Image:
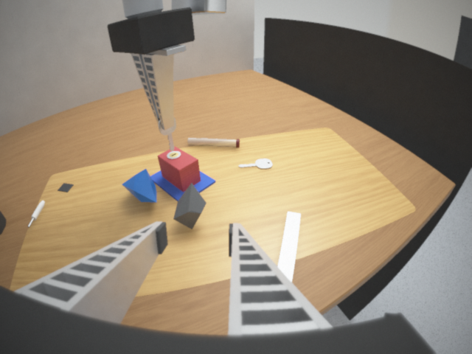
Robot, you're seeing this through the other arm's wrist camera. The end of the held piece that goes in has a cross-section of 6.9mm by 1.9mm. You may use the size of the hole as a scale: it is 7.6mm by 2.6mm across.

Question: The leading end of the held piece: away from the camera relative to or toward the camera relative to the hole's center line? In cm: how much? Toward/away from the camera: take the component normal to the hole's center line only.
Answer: Can't tell exactly from this view: probably between 0.00 cm and 1.10 cm away. I'd look again from closer, or from another side.
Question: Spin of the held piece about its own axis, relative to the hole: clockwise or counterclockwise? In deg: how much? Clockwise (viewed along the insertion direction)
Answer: Unclear from this view: somewhere between 66° clockwise and 22° counterclockwise. I'd look again from closer, or from another side.
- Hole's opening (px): (173, 154)
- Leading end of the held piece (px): (172, 150)
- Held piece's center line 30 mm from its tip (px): (168, 131)
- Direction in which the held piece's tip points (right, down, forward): [0.03, 0.78, 0.62]
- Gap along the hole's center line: 0.34 cm
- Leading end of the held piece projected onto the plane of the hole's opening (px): (172, 152)
